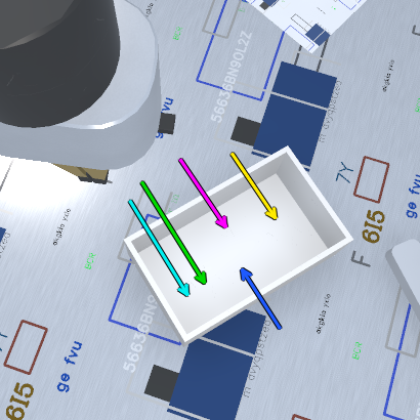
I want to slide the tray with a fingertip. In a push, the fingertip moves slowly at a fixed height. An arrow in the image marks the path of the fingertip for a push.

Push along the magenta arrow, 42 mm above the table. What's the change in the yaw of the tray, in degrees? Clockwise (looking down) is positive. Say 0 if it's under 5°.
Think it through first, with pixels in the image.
The push goes from (180, 160) to (225, 226).
In the image, it goes mostly down.
The center of mass is at (234, 249). Projected to the push's height, it's at (237, 241).
The push's line passes through the center of mass.
Pushing down, through the center of mass, slides it with almost no turn.
Answer: 0
